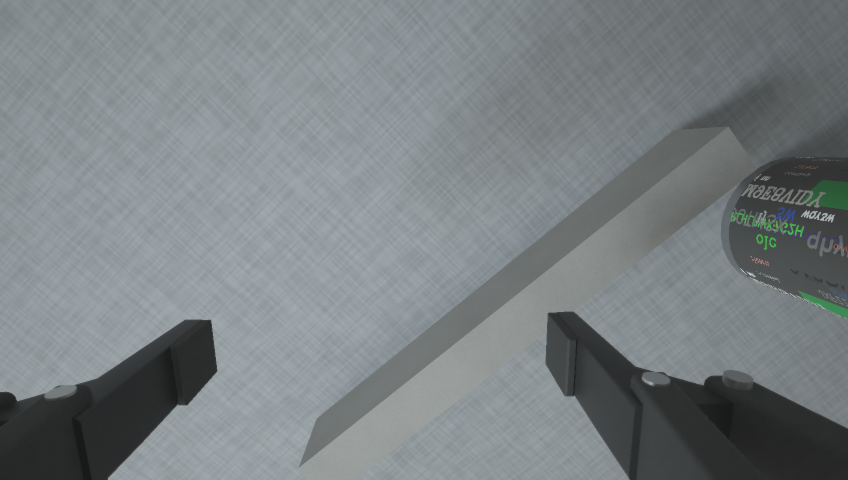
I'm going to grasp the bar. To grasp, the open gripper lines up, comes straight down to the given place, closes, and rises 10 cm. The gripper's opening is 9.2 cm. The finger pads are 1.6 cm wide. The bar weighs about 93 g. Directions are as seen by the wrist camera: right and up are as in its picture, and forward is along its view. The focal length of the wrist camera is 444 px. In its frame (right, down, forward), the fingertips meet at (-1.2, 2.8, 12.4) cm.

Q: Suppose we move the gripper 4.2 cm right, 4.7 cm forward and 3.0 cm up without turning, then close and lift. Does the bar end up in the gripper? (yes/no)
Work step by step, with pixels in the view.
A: Open fingertips: (382, 239) and (621, 234)
Their height above the table: 0.9 cm
Way in: a finger hits the bar at (650, 250).
Answer: no
